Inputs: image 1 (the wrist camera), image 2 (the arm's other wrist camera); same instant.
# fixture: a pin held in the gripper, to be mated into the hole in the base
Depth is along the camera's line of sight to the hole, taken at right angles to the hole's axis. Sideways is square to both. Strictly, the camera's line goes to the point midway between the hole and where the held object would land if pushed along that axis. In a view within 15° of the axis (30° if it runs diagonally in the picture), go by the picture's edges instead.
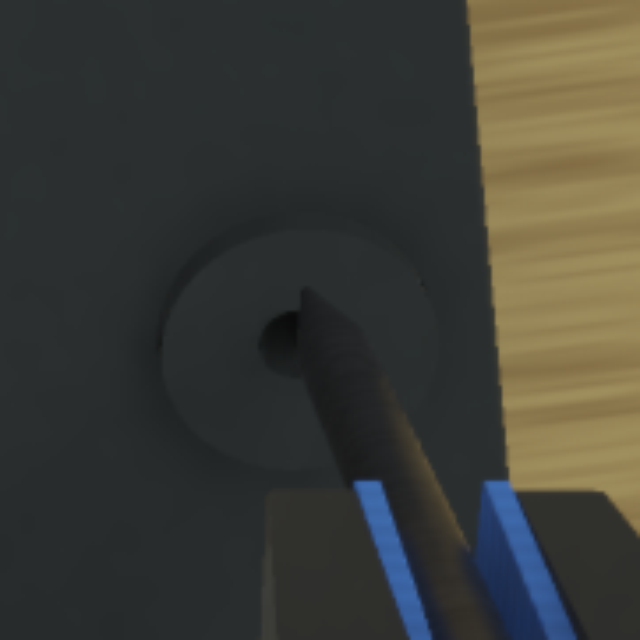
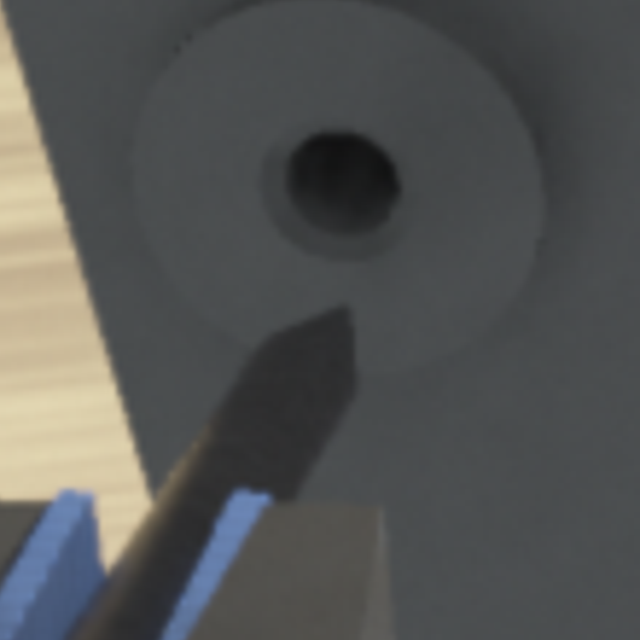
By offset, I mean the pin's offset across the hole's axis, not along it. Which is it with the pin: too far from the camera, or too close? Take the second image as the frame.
Too far from the camera, 5.5 mm.
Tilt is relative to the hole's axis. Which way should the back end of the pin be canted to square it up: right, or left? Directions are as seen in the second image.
It should be canted right.
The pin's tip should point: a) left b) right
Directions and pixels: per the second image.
a
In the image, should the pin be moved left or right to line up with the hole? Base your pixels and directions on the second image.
Left
